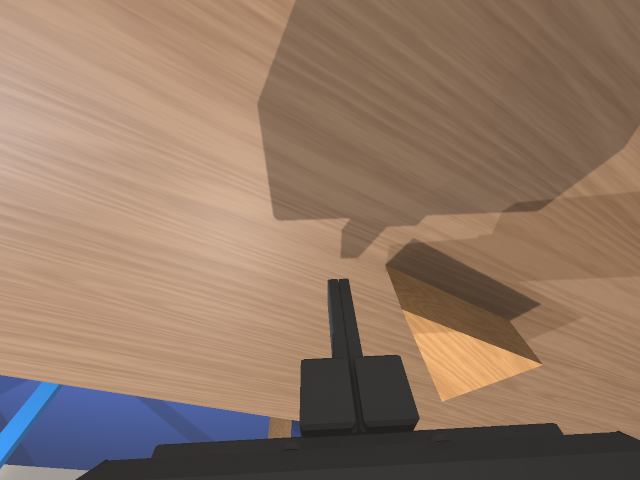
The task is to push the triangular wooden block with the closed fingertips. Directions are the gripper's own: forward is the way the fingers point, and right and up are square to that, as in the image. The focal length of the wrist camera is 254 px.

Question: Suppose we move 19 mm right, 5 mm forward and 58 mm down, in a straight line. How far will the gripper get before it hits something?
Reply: All the way

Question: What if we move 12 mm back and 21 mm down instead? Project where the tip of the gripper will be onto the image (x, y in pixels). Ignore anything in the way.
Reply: [339, 340]

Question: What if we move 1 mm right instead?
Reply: [339, 292]

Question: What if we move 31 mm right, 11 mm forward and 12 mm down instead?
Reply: [391, 289]

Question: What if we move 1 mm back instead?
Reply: [337, 293]

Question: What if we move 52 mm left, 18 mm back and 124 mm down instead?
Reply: [262, 438]

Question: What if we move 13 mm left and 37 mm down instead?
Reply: [312, 339]
